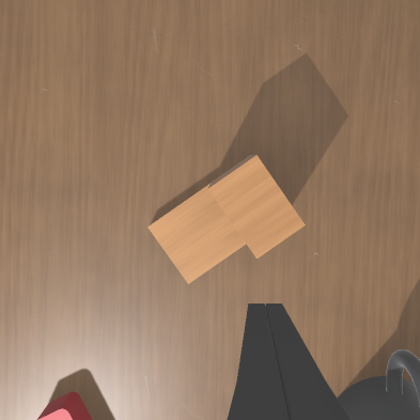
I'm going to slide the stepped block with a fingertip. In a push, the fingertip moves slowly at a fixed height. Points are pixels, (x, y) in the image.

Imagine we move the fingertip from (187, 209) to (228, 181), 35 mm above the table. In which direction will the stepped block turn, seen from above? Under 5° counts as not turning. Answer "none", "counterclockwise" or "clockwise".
clockwise
